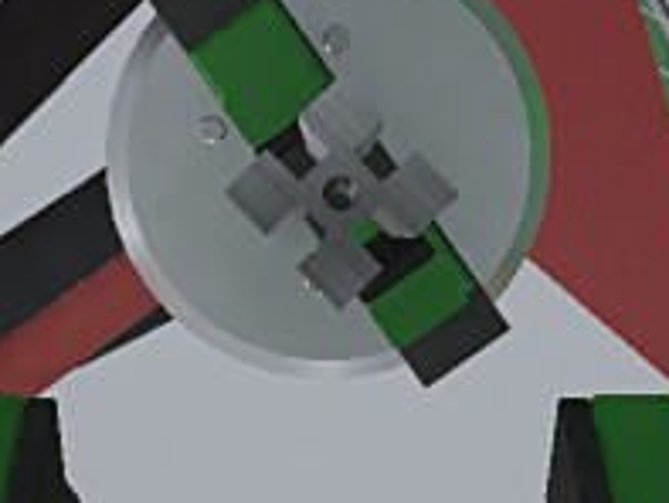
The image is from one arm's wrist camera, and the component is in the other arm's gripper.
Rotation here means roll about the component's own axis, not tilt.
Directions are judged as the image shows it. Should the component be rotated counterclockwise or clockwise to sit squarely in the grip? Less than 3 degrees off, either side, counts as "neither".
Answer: clockwise
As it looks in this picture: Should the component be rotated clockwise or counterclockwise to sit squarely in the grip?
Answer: clockwise
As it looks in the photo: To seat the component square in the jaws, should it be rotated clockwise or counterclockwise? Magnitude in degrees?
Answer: 9 degrees clockwise
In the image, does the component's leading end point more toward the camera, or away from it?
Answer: toward
